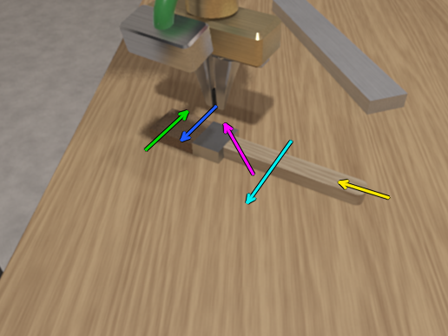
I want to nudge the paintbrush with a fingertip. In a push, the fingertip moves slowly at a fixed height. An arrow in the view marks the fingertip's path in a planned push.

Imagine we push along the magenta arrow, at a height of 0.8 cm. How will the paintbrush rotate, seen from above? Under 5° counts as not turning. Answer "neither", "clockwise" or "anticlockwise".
neither

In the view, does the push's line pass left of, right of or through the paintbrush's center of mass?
Through it

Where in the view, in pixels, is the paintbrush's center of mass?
(239, 150)

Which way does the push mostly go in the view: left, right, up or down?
up

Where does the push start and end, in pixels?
From (253, 174) to (225, 124)
